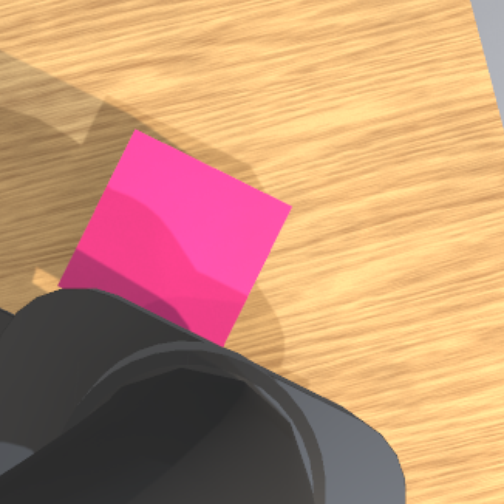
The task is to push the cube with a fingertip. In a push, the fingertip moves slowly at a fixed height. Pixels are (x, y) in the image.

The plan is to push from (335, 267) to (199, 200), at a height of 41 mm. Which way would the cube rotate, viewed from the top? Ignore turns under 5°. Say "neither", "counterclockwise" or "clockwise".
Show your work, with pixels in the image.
In the image, it goes mostly left.
The center of mass is at (174, 248).
The push's line passes above the center of mass.
Pushing left, above the center of mass, turns it counterclockwise.
Answer: counterclockwise
